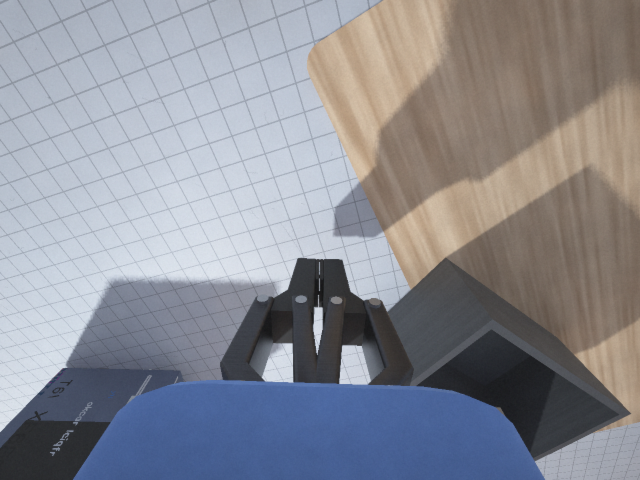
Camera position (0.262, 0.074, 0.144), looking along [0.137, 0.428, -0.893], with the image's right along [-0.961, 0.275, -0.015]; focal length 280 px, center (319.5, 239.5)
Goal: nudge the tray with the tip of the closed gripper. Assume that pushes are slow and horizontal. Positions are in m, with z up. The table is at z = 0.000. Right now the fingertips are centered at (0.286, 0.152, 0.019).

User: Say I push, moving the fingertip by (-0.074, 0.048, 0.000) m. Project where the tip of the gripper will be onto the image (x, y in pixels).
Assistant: (468, 312)

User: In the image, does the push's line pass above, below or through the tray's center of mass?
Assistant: Above it

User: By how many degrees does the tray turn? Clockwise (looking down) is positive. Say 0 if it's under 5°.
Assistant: 23

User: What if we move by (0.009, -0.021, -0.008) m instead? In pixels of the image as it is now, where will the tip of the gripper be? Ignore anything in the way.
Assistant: (293, 236)
